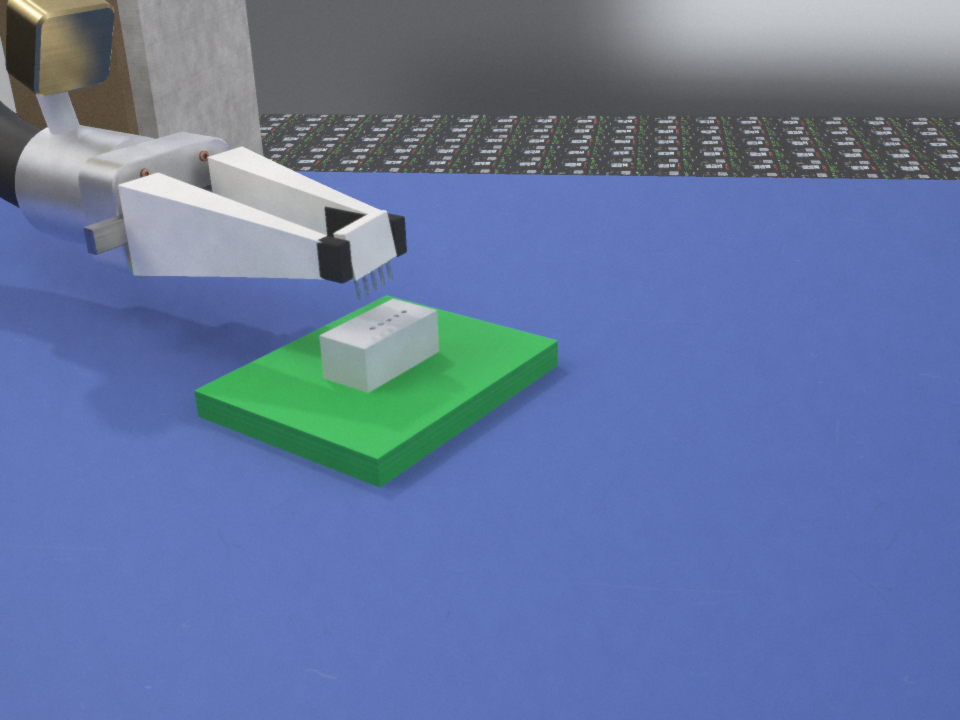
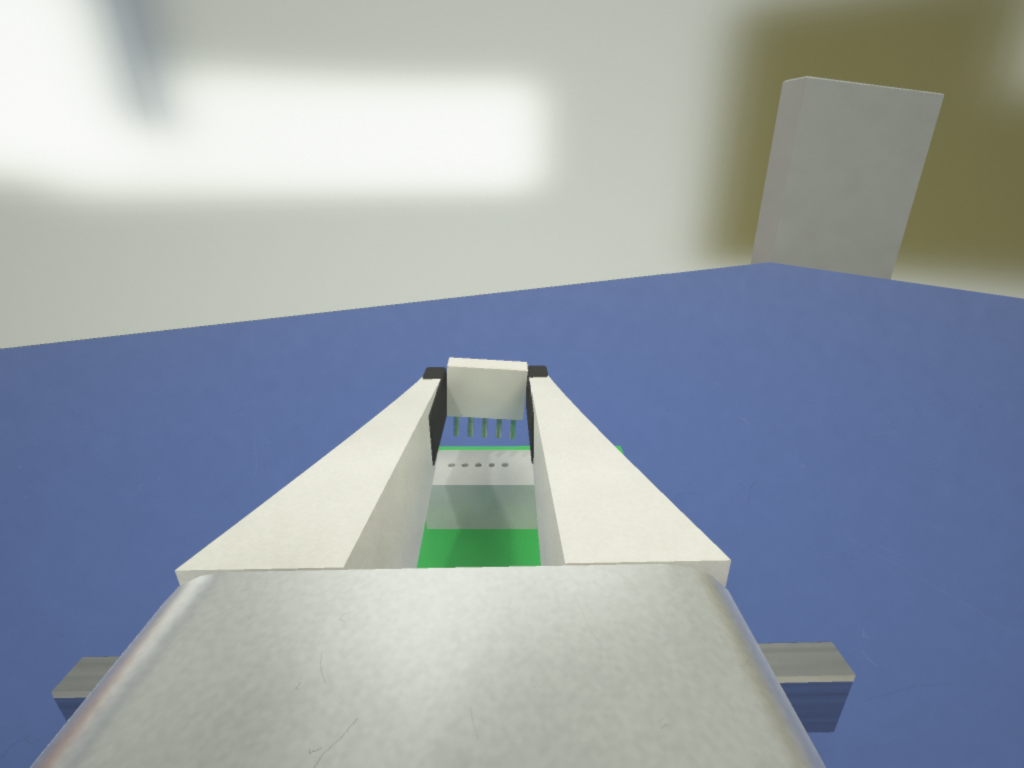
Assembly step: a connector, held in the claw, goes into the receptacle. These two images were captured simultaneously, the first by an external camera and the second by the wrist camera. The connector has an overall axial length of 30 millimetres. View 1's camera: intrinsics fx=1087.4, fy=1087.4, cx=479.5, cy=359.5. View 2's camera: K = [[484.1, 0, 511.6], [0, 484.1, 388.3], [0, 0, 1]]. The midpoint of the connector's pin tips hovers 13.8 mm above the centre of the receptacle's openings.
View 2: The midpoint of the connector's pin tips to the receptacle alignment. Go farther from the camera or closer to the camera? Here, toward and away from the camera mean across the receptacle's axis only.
Farther
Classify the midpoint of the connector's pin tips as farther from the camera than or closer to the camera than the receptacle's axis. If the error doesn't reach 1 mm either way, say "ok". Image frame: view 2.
Closer
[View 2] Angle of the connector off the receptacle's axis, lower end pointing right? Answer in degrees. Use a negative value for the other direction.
-4
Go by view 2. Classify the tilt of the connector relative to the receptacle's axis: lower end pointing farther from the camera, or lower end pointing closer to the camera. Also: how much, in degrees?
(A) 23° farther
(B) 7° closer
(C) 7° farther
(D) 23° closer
C
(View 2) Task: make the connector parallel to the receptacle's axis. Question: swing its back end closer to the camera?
No
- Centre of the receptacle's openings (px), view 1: (388, 319)
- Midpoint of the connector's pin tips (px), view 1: (376, 289)
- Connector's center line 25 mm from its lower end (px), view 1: (363, 232)
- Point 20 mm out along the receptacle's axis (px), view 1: (385, 274)
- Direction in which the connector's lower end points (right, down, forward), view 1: [0.17, 0.89, 0.42]
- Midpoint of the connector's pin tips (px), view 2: (484, 436)
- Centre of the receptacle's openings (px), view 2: (478, 464)
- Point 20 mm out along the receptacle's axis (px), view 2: (476, 417)
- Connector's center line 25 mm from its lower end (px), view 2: (487, 375)
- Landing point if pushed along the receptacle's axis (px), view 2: (485, 469)
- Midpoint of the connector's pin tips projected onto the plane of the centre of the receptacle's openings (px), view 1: (378, 320)
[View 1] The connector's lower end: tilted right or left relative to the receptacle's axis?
Right
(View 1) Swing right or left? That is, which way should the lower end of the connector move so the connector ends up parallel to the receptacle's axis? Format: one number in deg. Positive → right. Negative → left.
-8
